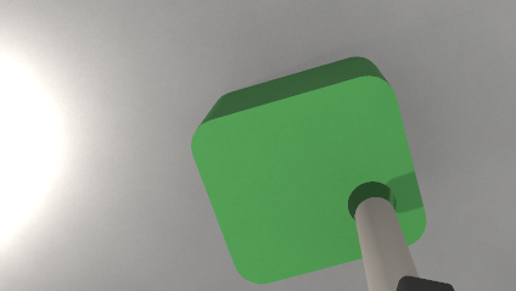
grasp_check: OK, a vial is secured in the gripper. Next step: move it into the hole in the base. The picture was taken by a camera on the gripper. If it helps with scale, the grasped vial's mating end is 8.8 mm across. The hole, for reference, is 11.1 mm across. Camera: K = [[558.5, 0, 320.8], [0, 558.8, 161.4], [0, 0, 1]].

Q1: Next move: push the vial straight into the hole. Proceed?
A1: Yes. It's lined up and straight, so slide it straight in.
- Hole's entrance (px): [371, 204]
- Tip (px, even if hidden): [374, 213]
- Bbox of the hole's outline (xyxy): [347, 181, 395, 226]
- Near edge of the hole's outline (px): [365, 182]
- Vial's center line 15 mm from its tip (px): [383, 245]
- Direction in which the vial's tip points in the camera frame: [-0.02, -0.32, 0.95]
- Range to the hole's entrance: 12.8 cm
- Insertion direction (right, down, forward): [-0.02, -0.32, 0.95]
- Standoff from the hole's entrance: 5.5 mm
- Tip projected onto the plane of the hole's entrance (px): [371, 204]
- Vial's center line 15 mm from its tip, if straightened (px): [383, 245]
